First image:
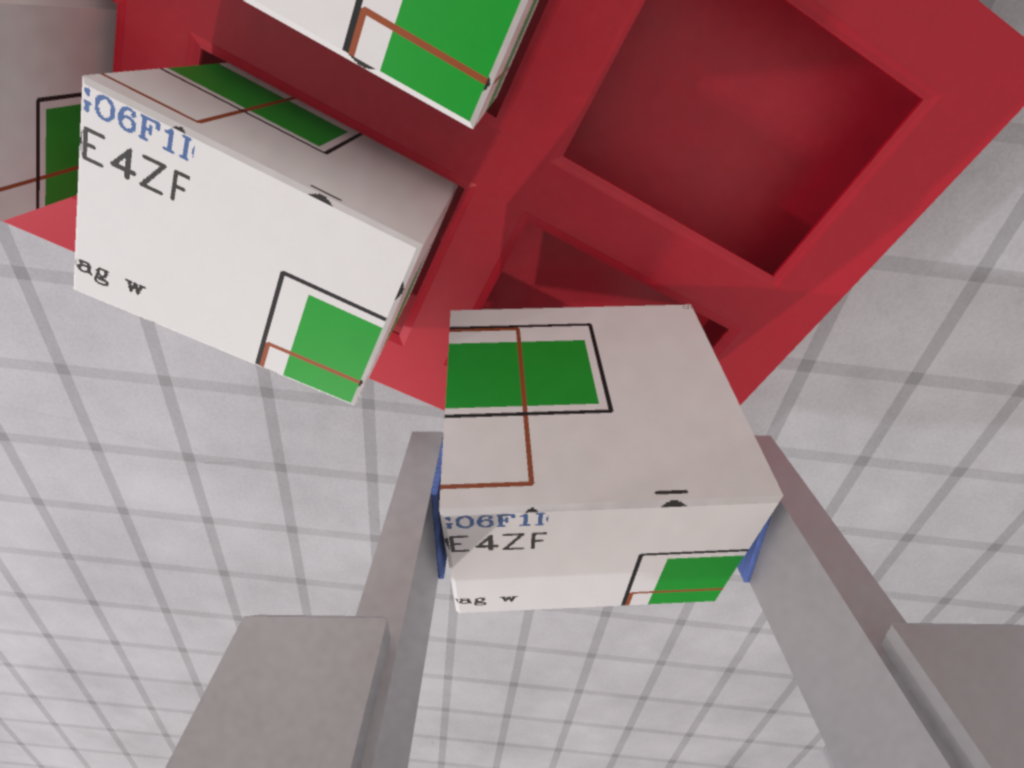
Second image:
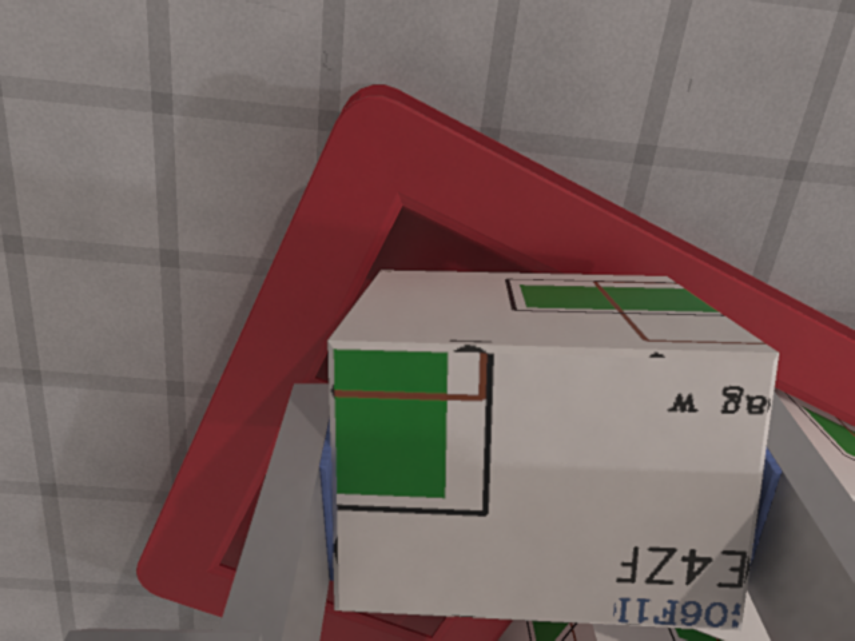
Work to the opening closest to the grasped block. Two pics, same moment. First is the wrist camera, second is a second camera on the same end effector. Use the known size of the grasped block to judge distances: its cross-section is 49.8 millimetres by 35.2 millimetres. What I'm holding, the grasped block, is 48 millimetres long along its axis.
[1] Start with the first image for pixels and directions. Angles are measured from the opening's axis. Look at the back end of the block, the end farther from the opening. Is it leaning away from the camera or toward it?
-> Away
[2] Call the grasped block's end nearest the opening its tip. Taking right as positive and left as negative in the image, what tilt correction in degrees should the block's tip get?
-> 4°
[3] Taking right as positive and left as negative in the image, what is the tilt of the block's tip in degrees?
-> -4°
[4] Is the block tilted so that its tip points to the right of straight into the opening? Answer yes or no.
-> no
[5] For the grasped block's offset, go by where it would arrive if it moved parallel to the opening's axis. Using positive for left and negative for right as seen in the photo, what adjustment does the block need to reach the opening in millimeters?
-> -5.8 mm
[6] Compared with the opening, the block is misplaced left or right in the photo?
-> Left
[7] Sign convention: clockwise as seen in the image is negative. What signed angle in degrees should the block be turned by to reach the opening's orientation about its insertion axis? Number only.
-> -27
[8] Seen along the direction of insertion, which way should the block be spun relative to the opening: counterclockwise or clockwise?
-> It should be spun clockwise.
